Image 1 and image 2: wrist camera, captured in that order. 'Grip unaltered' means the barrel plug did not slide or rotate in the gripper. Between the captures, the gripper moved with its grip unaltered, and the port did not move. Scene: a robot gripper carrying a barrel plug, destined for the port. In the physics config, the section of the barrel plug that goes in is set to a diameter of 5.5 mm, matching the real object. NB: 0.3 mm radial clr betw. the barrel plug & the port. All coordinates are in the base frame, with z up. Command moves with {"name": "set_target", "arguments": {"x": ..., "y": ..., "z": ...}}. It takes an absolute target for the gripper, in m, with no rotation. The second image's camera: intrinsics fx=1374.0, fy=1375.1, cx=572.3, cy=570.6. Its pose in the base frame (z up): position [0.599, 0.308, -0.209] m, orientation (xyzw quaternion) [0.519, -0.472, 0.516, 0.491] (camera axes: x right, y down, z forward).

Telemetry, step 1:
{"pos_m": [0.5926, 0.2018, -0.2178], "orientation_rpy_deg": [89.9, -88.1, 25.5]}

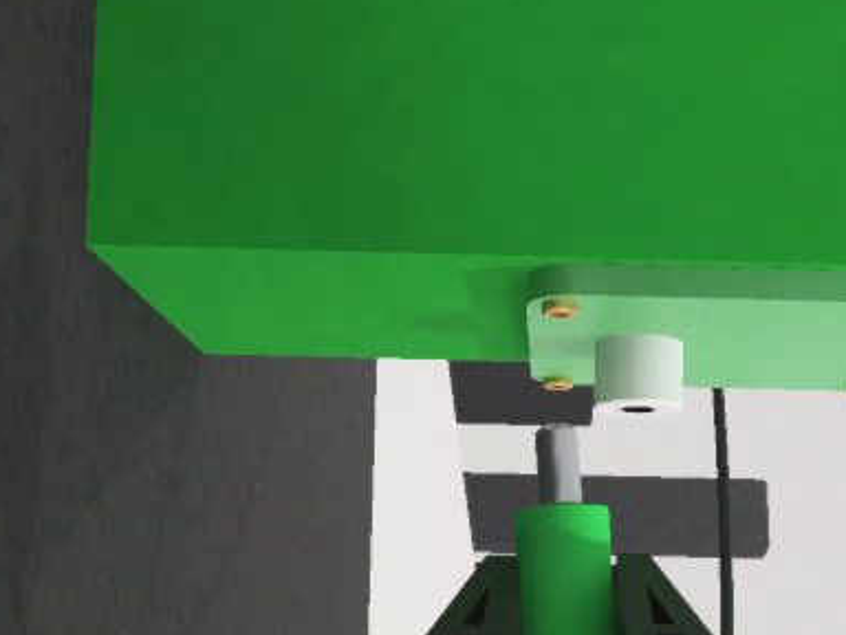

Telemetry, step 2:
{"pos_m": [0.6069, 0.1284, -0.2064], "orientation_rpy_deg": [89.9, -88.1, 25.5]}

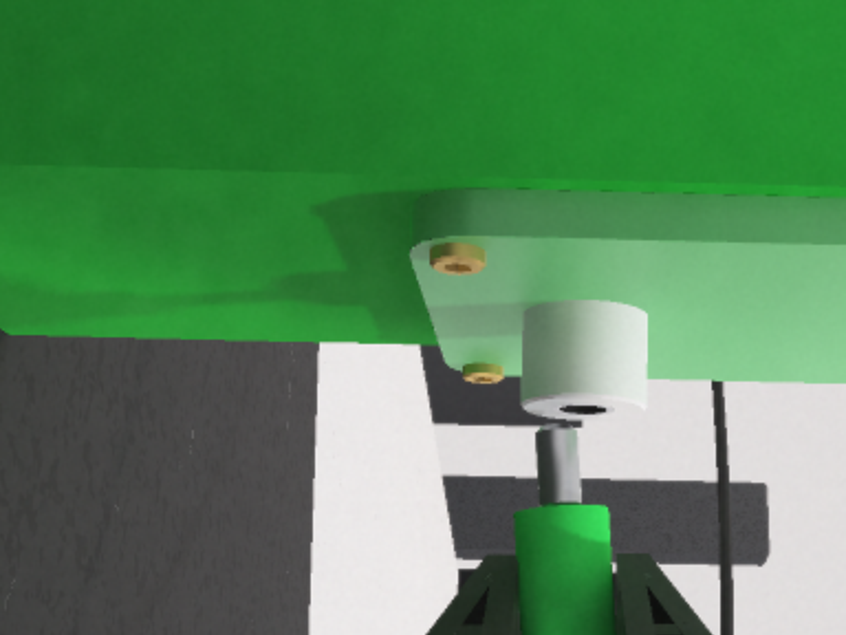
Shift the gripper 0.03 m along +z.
{"name": "set_target", "arguments": {"x": 0.6069, "y": 0.1284, "z": -0.1764}}
